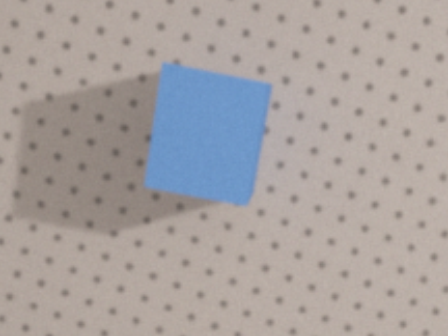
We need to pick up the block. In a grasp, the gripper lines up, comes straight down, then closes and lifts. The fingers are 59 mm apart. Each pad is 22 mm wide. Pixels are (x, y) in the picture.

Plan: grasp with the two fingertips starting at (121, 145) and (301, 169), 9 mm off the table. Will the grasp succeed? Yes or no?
Yes
